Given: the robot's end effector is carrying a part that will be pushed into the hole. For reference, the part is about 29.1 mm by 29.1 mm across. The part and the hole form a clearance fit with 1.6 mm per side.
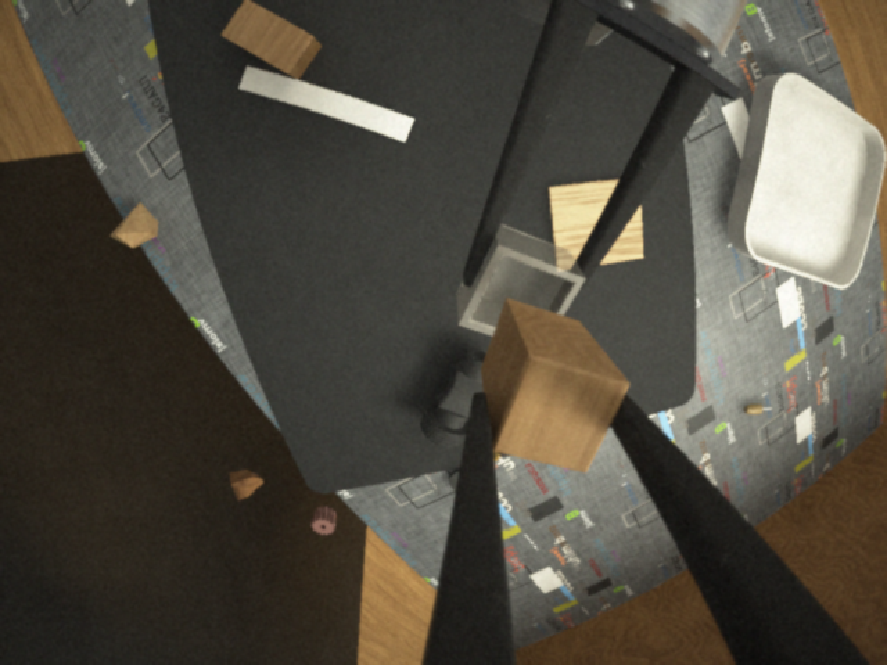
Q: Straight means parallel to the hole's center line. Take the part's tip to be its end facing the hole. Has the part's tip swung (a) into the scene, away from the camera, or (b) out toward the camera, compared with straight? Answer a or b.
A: a
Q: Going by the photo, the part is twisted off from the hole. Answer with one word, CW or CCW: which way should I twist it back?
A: CW
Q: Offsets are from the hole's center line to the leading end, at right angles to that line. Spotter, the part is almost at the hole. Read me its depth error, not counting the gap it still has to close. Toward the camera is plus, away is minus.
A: -1.9 mm
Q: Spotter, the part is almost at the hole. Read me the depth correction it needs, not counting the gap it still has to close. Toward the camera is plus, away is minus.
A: +1.9 mm
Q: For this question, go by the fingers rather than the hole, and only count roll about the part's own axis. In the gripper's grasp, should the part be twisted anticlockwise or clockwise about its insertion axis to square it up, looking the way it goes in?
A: Anticlockwise
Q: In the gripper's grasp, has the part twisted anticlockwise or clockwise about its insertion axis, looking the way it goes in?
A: Clockwise
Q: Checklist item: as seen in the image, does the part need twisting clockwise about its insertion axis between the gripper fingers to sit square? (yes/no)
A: No
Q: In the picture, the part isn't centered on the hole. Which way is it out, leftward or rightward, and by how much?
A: Leftward, 1.4 mm
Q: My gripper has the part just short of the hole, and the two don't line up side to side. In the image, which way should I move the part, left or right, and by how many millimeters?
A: Right, 1.4 mm
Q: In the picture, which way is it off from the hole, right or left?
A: left
